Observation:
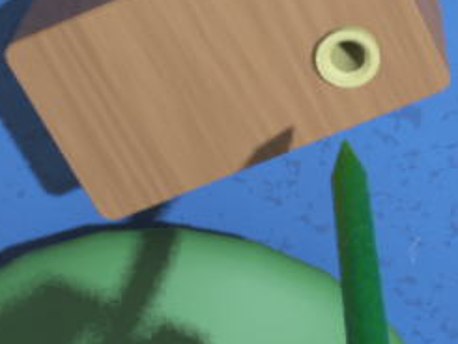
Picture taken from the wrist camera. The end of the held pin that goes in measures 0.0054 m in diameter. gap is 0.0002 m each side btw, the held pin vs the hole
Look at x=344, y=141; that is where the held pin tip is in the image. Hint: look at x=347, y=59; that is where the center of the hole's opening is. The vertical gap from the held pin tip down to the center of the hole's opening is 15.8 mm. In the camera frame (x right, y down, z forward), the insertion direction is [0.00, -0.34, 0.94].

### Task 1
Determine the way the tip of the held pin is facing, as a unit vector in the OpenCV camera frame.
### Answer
[-0.09, -0.49, 0.87]

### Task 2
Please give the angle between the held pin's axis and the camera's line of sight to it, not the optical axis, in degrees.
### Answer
41 degrees

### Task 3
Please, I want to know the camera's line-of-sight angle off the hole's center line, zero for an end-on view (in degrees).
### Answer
28 degrees

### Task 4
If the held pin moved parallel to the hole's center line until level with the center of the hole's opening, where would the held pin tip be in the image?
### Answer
x=345, y=89

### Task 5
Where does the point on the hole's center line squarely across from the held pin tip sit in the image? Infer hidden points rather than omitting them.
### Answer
x=347, y=109

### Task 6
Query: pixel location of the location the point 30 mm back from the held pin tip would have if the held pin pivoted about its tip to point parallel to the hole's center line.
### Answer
x=342, y=263

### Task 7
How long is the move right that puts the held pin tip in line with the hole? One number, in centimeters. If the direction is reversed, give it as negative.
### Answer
0.0

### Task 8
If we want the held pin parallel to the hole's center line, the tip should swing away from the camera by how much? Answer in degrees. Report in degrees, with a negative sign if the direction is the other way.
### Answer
9

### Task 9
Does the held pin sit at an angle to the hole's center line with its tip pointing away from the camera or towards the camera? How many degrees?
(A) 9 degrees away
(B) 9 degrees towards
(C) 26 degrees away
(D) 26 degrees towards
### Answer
B

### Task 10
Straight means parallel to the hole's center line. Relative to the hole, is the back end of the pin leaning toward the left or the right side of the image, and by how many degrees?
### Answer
Toward the right side, 5 degrees

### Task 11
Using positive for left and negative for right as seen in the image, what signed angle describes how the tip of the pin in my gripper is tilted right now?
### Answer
5°

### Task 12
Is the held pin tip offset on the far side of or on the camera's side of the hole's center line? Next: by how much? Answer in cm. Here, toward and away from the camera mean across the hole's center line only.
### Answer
Far side, 0.5 cm

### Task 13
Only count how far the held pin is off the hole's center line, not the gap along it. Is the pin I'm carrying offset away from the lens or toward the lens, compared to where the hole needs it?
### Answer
It's offset away from the lens.
